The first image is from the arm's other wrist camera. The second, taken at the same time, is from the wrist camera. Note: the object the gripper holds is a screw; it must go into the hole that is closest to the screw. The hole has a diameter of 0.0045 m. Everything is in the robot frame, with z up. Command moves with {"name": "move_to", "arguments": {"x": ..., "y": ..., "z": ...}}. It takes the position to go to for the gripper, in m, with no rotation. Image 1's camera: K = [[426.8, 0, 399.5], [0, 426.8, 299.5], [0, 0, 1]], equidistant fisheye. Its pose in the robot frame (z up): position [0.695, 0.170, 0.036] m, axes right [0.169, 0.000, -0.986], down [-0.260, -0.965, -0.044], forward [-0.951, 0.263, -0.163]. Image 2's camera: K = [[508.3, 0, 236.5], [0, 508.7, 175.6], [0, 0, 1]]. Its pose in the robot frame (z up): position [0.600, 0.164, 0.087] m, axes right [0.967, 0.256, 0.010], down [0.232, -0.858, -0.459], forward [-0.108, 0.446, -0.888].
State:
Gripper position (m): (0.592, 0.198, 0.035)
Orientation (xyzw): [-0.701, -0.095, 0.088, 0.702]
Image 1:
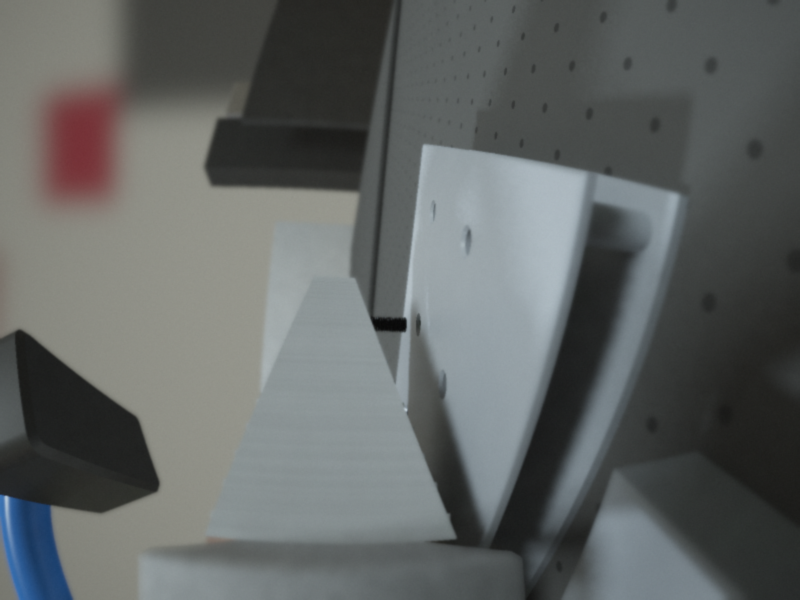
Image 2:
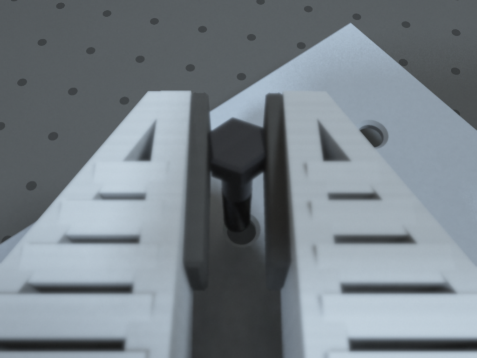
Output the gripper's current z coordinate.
0.035
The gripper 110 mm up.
{"name": "move_to", "arguments": {"x": 0.592, "y": 0.198, "z": 0.145}}
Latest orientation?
[-0.701, -0.095, 0.088, 0.702]
